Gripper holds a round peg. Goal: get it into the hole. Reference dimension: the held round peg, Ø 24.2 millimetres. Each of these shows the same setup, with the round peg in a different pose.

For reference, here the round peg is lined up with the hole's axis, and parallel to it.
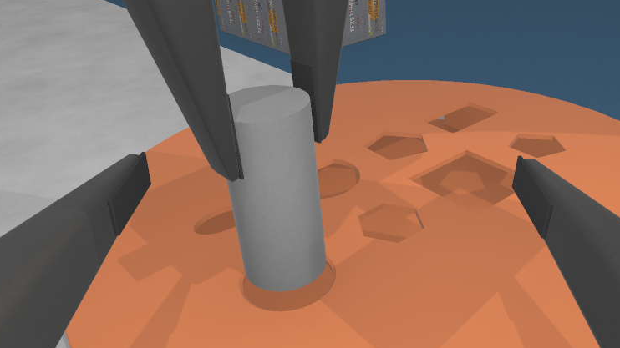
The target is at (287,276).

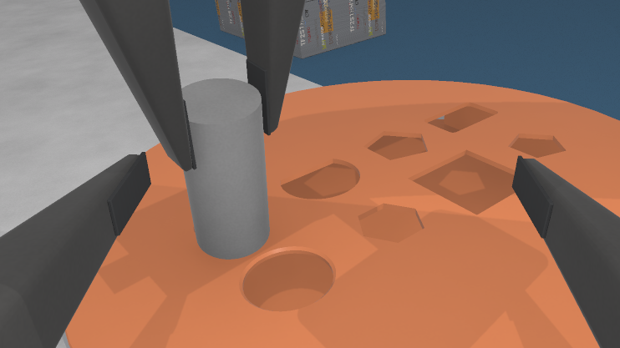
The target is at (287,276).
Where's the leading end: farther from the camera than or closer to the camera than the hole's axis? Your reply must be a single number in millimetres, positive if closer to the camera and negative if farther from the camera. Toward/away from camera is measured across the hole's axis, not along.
-25.2

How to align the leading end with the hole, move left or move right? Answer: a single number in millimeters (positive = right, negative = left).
+14.3
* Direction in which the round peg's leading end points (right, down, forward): [-0.05, 0.78, 0.63]

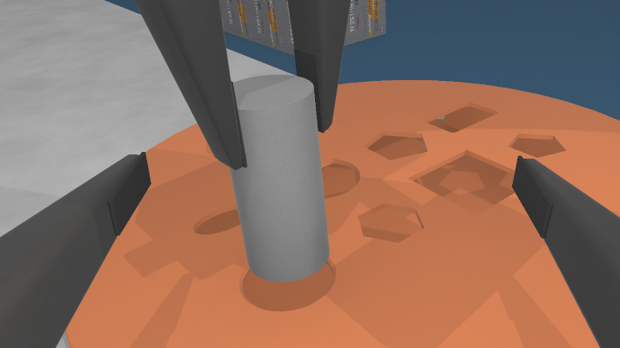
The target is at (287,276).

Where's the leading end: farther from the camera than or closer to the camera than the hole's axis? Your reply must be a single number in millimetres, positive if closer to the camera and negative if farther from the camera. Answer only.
-0.4

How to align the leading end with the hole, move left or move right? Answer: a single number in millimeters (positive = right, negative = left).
-1.3
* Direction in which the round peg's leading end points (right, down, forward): [0.06, 0.87, 0.49]
